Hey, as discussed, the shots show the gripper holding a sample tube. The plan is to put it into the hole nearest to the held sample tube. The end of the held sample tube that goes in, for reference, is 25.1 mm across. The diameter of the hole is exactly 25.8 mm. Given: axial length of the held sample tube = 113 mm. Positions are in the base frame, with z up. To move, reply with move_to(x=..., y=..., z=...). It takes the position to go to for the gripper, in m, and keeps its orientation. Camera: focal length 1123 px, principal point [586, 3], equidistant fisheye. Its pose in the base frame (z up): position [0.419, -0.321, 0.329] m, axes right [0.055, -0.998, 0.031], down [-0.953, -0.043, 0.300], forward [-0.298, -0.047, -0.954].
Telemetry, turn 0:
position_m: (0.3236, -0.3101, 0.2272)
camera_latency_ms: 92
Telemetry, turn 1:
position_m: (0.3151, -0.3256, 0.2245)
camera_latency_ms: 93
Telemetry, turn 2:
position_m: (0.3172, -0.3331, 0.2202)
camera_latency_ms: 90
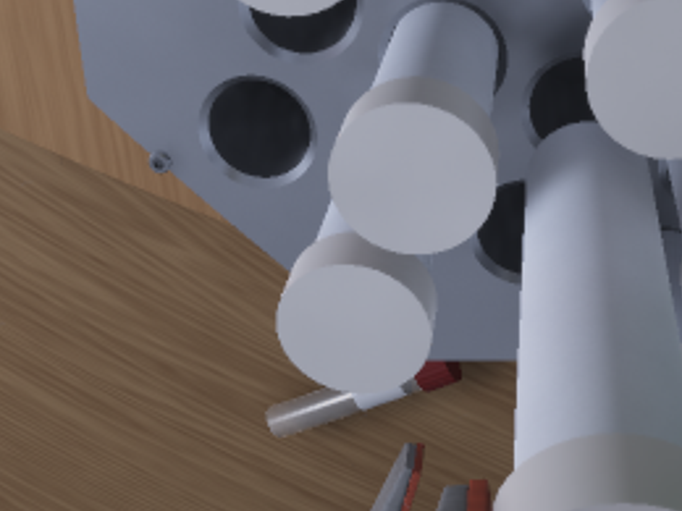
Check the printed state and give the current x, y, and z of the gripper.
(0.3172, -0.3331, 0.2202)
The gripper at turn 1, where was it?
(0.3151, -0.3256, 0.2245)
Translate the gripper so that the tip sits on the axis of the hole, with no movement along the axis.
move_to(x=0.3174, y=-0.3333, z=0.2202)
